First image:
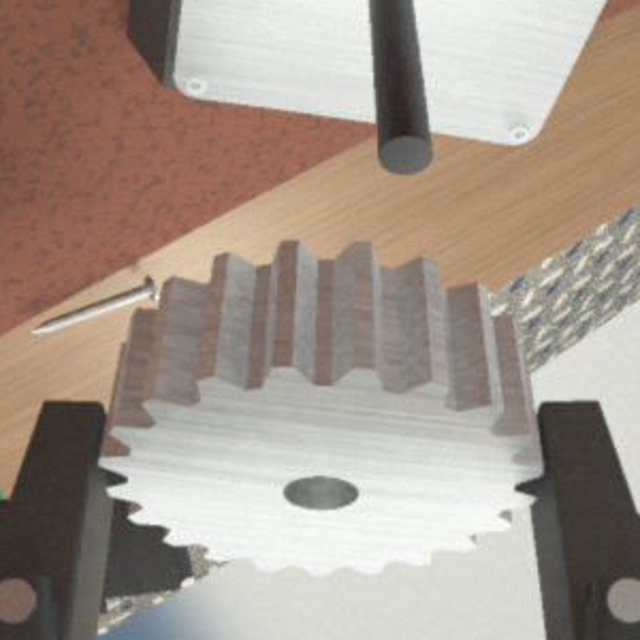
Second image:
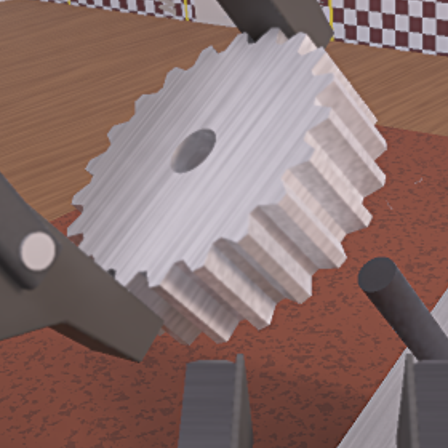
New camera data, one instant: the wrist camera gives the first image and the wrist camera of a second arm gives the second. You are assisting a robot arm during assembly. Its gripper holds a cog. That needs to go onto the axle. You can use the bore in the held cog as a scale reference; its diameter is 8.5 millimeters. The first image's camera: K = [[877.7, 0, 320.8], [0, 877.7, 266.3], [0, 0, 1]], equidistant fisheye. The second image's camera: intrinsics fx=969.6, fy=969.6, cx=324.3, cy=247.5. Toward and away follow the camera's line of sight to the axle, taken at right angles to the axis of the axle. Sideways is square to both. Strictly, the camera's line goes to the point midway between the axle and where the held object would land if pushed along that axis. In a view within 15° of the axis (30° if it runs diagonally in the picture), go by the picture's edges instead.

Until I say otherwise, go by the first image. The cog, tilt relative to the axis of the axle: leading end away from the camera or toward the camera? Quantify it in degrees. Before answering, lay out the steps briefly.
If it were straight, the cog would be seen about 60° from end-on
It's seen about 55° from end-on
Its tail end leans 60 - 55 = 5° toward the camera, so its leading end points away from the camera
So: Away, 5°
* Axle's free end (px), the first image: [405, 156]
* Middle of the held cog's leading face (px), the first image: [323, 379]
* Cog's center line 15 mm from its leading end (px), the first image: [320, 489]
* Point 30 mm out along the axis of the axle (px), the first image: [419, 328]
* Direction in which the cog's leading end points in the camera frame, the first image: [0.02, -0.74, 0.67]
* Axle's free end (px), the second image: [376, 274]
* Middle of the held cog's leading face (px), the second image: [252, 210]
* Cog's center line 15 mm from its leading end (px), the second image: [195, 152]
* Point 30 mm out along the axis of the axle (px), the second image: [304, 178]
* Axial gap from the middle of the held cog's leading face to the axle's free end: 37.1 mm
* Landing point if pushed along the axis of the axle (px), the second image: [351, 328]
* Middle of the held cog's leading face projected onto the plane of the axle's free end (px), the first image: [322, 158]
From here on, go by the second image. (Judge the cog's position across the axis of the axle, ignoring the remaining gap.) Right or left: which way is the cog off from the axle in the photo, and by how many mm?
Left, 10.1 mm
